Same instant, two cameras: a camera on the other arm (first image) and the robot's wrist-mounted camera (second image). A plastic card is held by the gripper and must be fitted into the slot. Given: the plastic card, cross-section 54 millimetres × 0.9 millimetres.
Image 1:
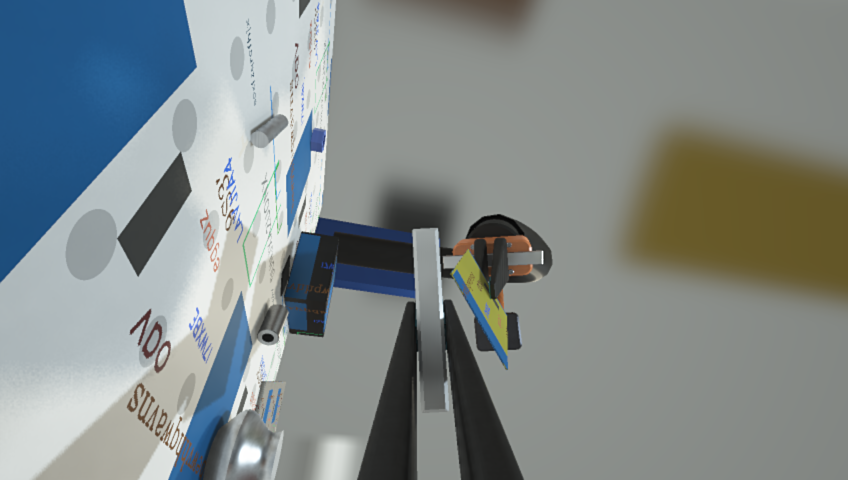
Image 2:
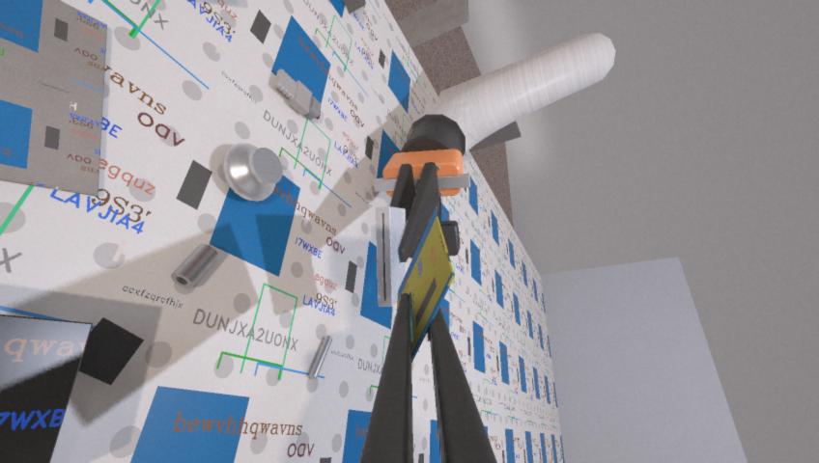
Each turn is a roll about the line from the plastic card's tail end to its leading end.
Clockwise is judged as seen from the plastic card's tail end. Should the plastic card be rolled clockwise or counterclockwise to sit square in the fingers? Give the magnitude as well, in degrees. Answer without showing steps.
25.7° counterclockwise

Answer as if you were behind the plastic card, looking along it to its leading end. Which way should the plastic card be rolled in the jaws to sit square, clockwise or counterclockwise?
Counterclockwise

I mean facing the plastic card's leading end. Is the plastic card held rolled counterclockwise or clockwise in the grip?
Counterclockwise
